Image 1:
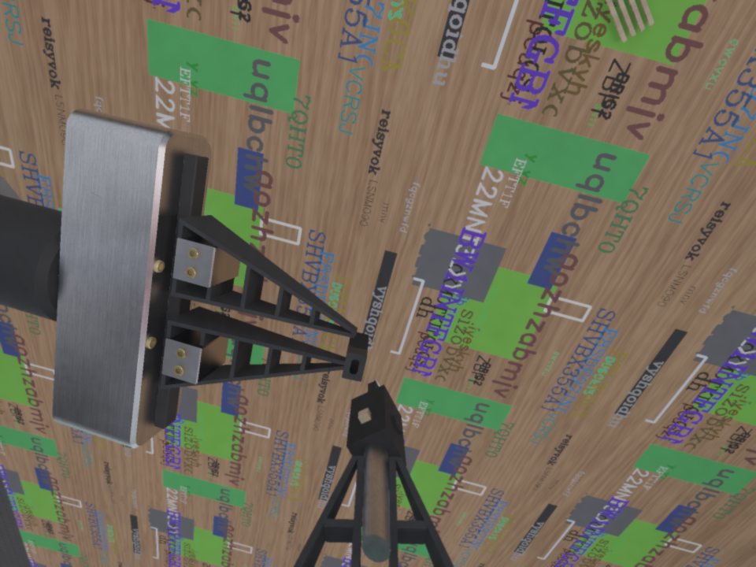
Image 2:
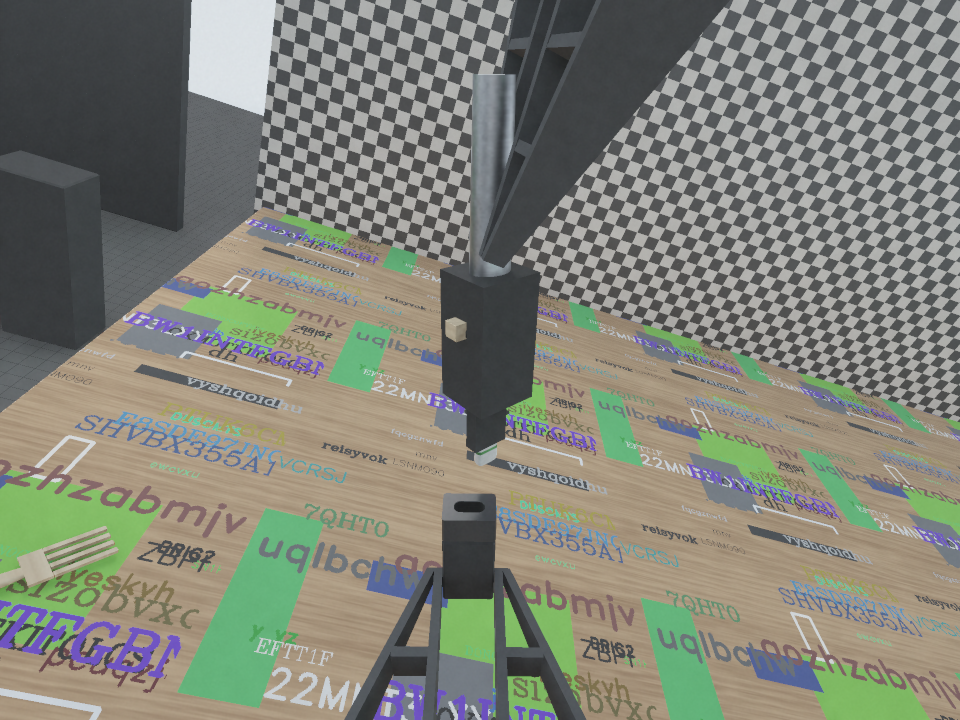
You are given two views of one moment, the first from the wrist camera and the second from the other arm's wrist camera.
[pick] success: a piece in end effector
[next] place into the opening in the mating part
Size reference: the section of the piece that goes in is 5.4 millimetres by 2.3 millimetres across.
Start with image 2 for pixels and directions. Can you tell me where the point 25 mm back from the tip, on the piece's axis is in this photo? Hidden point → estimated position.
(487, 358)

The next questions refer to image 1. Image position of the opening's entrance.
(354, 367)

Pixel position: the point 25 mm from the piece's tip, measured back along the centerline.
(376, 421)

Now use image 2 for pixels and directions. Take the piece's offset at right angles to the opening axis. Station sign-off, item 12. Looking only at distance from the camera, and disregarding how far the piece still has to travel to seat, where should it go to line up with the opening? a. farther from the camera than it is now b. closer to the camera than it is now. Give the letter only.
b

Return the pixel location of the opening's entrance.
(469, 506)

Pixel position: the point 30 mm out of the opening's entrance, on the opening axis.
(471, 380)

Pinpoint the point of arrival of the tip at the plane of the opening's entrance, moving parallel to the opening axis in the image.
(484, 476)

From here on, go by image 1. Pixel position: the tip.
(376, 385)

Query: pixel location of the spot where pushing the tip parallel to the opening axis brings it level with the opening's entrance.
(376, 380)

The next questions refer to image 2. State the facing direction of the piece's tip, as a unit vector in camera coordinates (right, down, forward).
[-0.01, 0.88, 0.47]

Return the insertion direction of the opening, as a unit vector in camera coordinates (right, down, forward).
[-0.02, 0.88, 0.47]

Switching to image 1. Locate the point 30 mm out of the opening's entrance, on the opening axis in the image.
(348, 407)

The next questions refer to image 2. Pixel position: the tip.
(485, 460)

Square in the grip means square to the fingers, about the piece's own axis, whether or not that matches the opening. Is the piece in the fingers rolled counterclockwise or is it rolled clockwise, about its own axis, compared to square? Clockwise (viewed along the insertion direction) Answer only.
counterclockwise

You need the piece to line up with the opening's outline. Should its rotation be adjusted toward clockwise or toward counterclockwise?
It should be adjusted toward clockwise.

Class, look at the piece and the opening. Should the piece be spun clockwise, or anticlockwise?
clockwise

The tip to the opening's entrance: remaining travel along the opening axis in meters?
0.0043 m

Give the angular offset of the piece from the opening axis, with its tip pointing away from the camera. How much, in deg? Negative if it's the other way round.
-1
